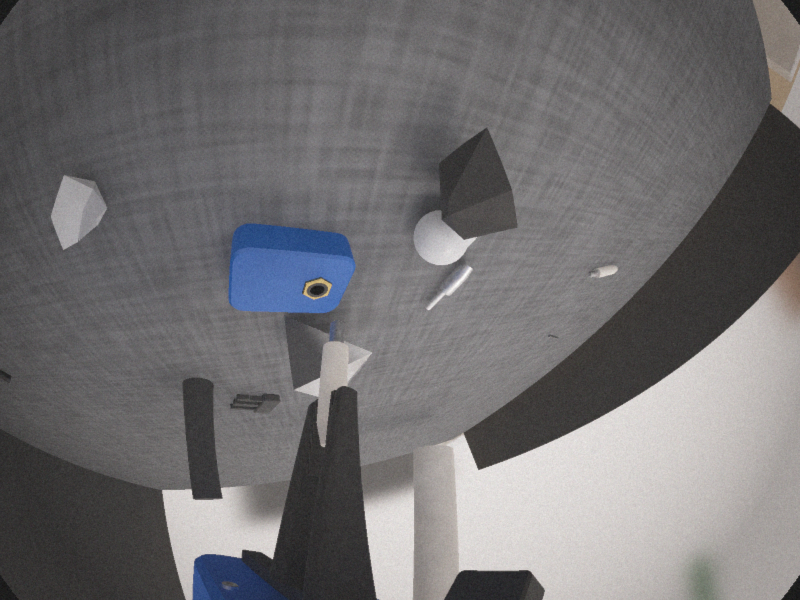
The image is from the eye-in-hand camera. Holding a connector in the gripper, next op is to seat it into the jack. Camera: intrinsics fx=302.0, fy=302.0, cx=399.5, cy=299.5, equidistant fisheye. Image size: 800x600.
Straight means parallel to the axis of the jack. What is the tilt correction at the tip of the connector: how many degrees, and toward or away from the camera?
5° toward the camera

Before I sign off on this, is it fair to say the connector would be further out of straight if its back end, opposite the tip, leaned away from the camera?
No

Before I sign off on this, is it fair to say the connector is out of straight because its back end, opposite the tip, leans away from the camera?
No

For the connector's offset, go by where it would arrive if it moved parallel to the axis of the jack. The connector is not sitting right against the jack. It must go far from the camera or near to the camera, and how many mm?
Far from the camera, by 3.5 mm.

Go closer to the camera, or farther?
Farther.

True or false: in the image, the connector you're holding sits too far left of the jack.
False

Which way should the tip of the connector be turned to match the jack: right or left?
Left

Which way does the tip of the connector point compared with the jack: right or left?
Right
